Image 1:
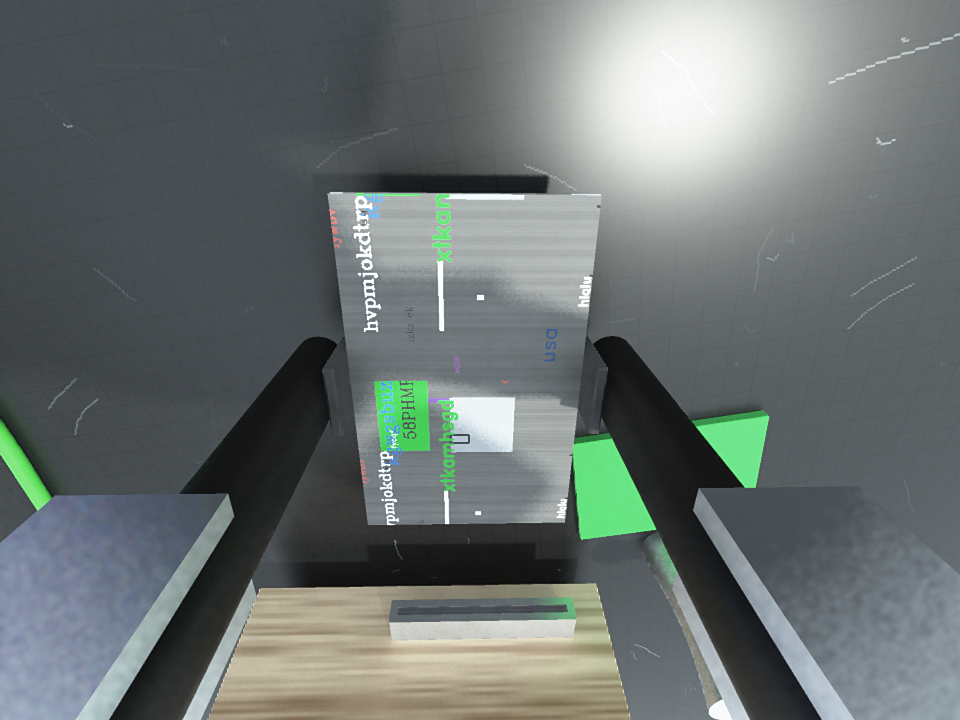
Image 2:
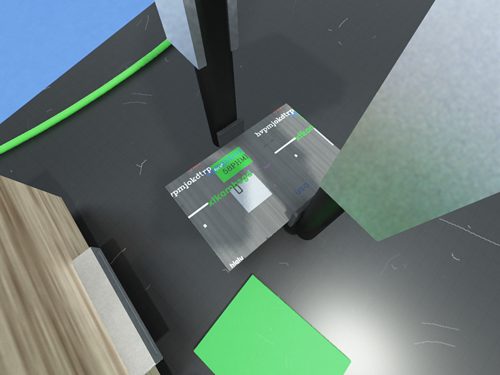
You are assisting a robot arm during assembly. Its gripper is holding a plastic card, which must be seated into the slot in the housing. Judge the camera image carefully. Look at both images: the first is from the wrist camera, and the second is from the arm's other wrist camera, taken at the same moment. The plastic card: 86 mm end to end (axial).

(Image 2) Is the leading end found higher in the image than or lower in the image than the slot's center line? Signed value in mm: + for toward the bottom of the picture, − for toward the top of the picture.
-5.7

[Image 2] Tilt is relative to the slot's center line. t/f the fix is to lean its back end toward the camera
true

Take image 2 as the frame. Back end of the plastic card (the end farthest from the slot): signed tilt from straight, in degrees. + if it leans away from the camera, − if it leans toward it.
6°

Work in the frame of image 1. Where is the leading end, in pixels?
[466, 523]

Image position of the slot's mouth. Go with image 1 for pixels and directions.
[483, 609]

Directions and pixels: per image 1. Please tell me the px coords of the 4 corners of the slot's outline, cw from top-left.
[398, 607], [566, 604], [568, 612], [397, 615]

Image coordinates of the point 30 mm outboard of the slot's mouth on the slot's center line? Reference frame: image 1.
[484, 550]

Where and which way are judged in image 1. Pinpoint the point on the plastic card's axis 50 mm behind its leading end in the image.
[466, 358]

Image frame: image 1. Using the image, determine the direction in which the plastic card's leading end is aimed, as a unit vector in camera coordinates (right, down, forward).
[-0.01, 0.91, 0.42]

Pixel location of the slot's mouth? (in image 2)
[124, 299]

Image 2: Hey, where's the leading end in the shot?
[195, 226]

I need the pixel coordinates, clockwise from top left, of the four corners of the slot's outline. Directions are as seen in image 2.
[95, 251], [99, 251], [158, 354], [155, 356]

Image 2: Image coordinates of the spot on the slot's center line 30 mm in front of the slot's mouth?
[178, 255]

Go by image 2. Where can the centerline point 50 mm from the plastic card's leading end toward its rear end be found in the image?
[272, 167]

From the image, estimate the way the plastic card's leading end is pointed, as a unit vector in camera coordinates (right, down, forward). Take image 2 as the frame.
[-0.77, 0.59, -0.26]

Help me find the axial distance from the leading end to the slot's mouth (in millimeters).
44.5 mm

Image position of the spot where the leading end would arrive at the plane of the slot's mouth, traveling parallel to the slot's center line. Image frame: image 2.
[116, 289]

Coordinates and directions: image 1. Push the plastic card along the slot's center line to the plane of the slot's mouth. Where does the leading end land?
[466, 615]

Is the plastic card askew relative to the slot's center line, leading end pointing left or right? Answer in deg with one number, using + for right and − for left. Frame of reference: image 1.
0
